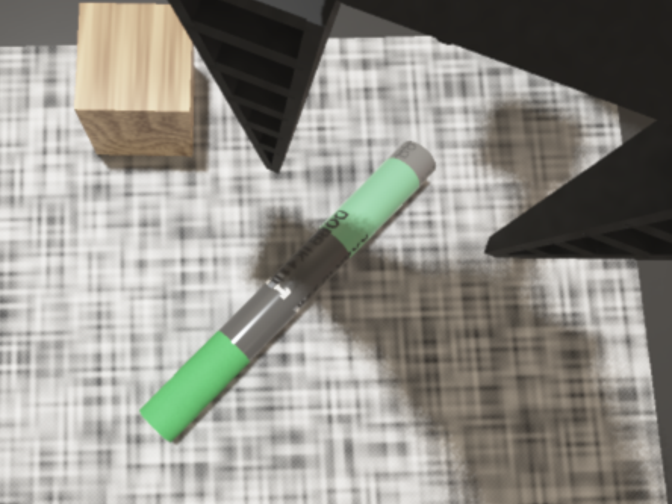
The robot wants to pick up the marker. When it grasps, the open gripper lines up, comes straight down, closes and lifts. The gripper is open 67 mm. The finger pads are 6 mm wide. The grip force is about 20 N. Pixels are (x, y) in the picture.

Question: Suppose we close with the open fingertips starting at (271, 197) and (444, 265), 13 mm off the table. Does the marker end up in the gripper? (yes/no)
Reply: no
